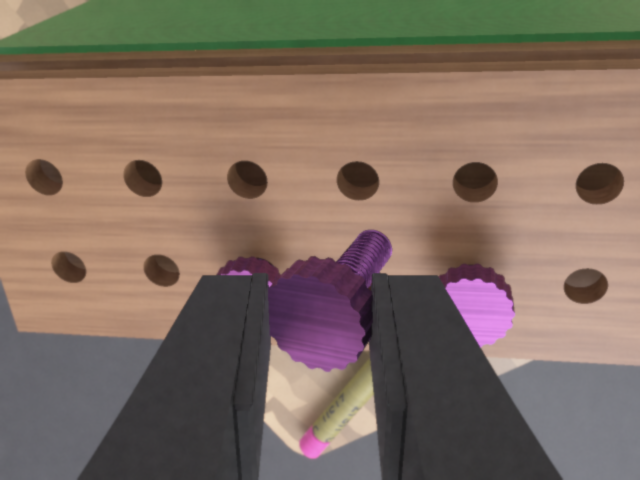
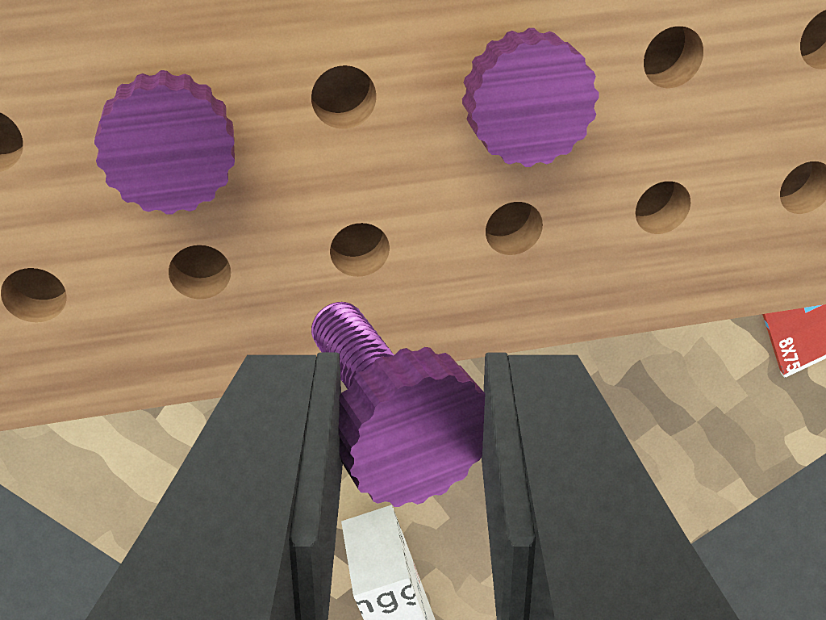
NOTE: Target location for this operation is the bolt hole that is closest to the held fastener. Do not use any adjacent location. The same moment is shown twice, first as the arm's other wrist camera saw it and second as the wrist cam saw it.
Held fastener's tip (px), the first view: (374, 246)
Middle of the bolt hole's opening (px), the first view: (357, 181)
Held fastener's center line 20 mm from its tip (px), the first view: (319, 315)
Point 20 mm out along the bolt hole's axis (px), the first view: (341, 236)
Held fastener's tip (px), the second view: (335, 324)
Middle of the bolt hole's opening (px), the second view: (359, 250)
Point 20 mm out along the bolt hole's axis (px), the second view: (383, 332)
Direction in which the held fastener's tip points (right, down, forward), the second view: [-0.42, -0.47, 0.78]
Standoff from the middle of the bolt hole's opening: 19.7 mm
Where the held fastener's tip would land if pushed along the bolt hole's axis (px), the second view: (319, 243)
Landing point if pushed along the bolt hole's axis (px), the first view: (386, 190)
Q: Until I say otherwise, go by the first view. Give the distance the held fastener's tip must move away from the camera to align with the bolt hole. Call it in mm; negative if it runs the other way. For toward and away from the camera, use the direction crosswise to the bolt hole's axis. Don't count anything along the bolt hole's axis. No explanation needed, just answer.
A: -0.4
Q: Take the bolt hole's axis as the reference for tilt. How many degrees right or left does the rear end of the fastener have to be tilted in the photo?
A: 15° right.
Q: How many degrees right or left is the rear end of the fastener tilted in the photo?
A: 15° left.
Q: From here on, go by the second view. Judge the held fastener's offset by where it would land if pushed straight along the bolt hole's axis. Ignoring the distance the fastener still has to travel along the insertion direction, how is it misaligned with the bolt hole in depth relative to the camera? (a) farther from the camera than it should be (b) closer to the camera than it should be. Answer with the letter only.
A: b
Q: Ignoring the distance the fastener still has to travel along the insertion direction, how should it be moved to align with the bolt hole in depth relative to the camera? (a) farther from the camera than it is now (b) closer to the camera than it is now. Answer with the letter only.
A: a
